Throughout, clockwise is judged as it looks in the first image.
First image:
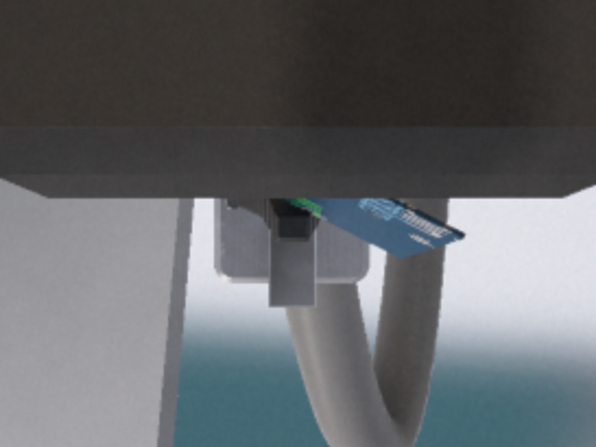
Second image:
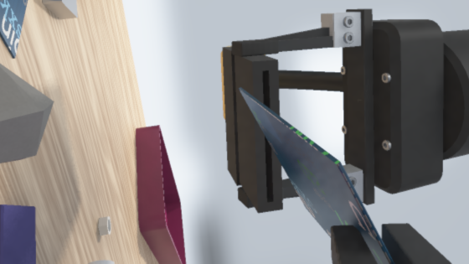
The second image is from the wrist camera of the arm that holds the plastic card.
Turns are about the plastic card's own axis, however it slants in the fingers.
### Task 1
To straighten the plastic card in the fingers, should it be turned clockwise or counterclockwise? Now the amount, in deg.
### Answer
27 degrees counterclockwise

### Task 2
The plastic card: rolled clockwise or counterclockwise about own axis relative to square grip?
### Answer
Clockwise
